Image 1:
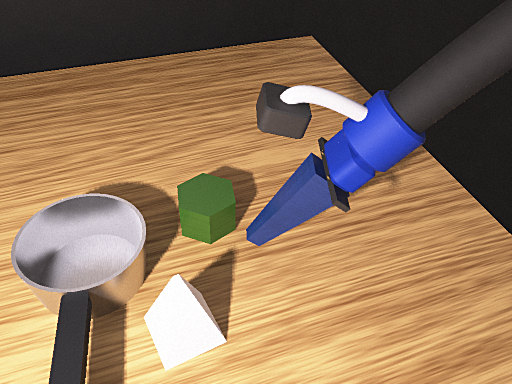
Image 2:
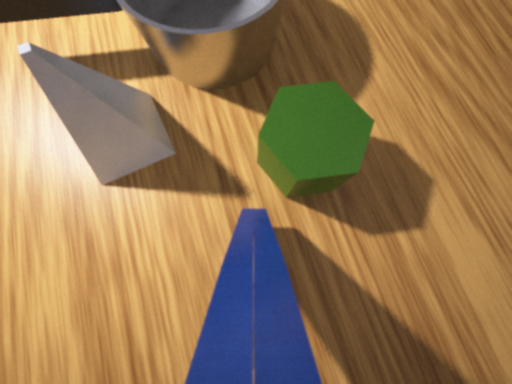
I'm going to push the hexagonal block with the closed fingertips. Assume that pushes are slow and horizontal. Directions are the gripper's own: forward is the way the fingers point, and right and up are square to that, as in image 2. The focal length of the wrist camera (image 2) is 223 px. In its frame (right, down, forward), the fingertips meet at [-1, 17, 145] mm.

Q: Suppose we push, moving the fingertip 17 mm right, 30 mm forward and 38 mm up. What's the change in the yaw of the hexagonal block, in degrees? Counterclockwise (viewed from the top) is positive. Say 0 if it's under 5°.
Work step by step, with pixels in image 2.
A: The push goes from [253, 218] to [278, 150].
In image 2, it goes mostly up.
The center of mass is at [308, 144]. Projected to the push's height, it's at [304, 150].
The push's line passes left of the center of mass.
Pushing up, left of the center of mass, turns it clockwise.
Answer: -24

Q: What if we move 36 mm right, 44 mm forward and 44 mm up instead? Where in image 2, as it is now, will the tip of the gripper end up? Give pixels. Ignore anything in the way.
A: [302, 137]
